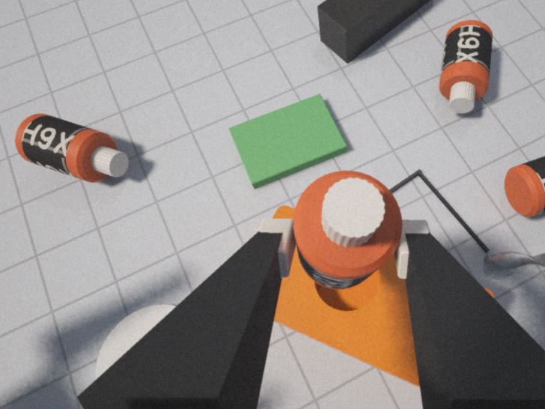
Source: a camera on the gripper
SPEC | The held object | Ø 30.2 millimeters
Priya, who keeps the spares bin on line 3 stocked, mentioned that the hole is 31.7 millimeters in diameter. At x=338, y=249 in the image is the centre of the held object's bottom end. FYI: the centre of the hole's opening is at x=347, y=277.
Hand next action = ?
Tilt the held object's back end 6° to the left and 5° toward the top of the picture, pivoting on its lower end. Shift the held object 0.003 m to the right and 0.001 m toward the bottom of the picture. Then slide it straight in.

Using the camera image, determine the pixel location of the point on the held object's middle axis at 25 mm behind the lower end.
x=343, y=234

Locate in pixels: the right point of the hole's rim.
x=379, y=277

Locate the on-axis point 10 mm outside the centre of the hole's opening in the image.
x=346, y=273

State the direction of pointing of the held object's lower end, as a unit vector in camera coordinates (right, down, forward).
[-0.11, 0.23, 0.97]

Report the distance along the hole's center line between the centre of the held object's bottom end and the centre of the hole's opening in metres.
Hard to tell when looking along the axis: roughly 0.030 to 0.050 m. A look from the side would settle it.

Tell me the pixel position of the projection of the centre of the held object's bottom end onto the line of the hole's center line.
x=345, y=252

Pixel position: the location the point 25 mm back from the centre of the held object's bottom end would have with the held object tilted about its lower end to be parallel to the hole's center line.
x=335, y=227

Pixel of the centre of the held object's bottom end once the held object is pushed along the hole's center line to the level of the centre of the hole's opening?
x=341, y=275
